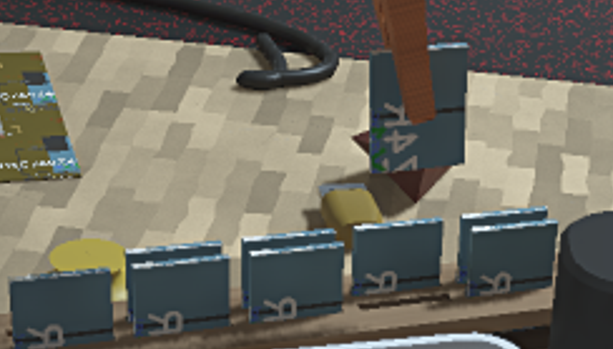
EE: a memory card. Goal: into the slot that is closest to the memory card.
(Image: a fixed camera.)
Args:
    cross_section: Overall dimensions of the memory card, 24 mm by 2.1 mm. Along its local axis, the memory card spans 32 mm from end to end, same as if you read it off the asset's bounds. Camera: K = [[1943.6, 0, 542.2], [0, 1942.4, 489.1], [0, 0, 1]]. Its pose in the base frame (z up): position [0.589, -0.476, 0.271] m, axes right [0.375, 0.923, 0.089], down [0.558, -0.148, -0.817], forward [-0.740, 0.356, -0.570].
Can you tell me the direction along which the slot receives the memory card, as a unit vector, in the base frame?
[0.00, 0.00, -1.00]
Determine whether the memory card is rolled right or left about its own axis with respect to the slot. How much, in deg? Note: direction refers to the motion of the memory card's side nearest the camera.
left, 4 deg
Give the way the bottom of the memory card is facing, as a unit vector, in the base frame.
[-0.01, 0.04, -1.00]
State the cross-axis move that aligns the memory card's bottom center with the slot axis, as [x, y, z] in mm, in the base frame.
[-0.1, -1.3, 0.0]
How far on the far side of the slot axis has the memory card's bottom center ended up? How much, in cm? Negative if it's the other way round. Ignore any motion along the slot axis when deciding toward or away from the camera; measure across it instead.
0.04
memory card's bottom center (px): (417, 167)
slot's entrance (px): (404, 301)
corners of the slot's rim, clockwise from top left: (356, 304), (447, 293), (451, 299), (360, 310)
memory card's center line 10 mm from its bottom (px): (417, 131)
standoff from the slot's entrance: 3.85 cm
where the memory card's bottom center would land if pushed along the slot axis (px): (409, 301)
